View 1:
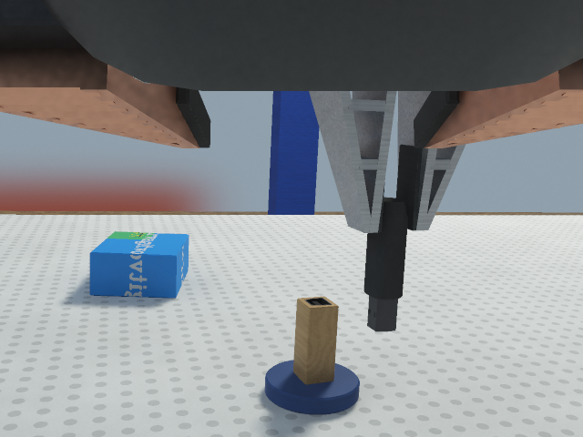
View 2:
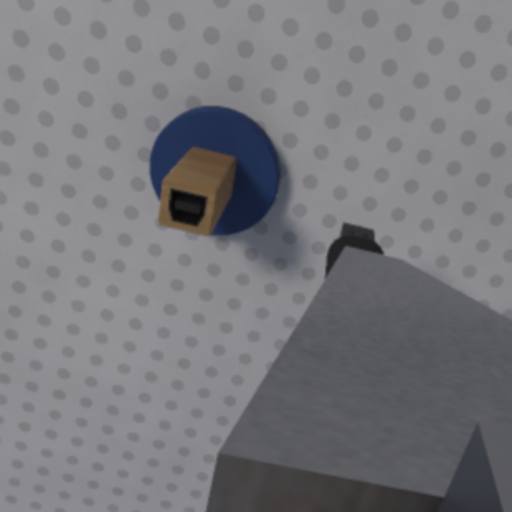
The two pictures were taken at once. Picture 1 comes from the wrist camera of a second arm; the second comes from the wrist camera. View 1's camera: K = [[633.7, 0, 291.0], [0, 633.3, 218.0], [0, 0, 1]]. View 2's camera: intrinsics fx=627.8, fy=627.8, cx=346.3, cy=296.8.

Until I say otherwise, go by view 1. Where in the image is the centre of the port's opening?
(317, 301)

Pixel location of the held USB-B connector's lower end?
(380, 328)

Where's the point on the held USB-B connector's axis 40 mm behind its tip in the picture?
(388, 212)

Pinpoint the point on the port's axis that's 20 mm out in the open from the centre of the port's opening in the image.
(320, 253)

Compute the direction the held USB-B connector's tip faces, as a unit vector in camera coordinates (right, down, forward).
[-0.04, 0.98, 0.18]

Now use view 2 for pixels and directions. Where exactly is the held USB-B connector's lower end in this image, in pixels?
(355, 238)

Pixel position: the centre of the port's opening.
(187, 208)

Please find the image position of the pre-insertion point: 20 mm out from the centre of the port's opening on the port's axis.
(166, 237)

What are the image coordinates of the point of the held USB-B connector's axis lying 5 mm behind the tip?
(355, 246)

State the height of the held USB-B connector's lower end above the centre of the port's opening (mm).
3.8 mm

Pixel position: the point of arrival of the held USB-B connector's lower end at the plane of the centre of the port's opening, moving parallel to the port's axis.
(354, 233)

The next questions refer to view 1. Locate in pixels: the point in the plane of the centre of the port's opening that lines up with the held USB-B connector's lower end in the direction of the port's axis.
(379, 338)

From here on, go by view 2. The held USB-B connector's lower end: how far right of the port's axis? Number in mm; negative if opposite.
42.3

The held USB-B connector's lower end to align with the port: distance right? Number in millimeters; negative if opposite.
-42.3
